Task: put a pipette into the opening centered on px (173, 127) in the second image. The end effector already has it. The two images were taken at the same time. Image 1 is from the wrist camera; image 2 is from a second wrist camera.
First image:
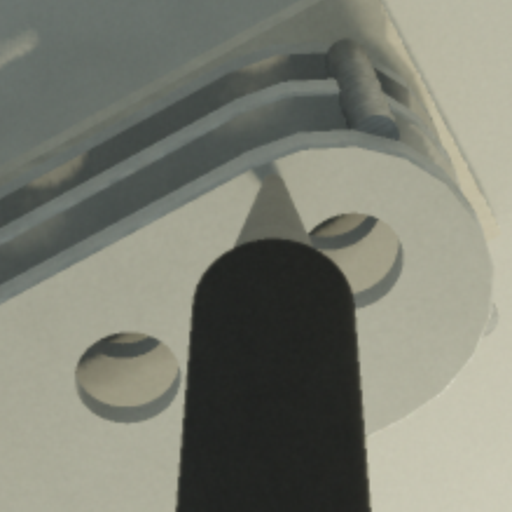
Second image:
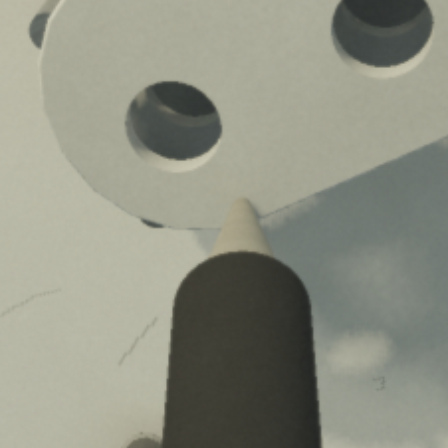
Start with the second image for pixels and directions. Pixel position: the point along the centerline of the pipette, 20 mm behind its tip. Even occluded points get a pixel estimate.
(241, 282)

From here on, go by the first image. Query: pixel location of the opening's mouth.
(349, 262)

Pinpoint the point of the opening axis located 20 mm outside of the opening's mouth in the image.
(378, 356)

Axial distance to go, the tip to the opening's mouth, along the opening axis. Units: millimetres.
0.3 mm

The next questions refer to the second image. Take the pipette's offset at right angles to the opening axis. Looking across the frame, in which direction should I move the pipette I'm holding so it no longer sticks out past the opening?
To the left.

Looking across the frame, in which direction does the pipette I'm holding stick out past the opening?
To the right.

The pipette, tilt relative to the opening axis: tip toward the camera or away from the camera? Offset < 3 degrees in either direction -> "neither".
neither

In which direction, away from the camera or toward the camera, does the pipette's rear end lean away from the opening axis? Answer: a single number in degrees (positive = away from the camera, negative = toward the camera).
-2

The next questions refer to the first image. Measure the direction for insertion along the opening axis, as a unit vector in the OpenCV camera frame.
[-0.11, -0.51, 0.85]

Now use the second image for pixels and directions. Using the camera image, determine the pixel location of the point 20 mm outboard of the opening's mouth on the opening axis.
(147, 198)

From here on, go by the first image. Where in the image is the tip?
(273, 183)

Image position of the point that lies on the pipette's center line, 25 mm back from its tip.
(273, 301)

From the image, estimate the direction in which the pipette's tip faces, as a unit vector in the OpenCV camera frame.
[0.00, -0.52, 0.86]

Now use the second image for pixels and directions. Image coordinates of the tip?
(241, 205)

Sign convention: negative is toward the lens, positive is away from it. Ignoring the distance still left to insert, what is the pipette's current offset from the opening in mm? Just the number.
7.1

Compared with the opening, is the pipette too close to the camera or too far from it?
Too far

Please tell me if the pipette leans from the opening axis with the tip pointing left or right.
Left

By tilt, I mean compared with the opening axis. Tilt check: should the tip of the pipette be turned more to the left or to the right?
right

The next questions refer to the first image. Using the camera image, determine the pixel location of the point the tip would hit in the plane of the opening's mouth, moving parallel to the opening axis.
(273, 182)

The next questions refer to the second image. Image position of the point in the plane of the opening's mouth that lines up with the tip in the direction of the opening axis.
(242, 204)
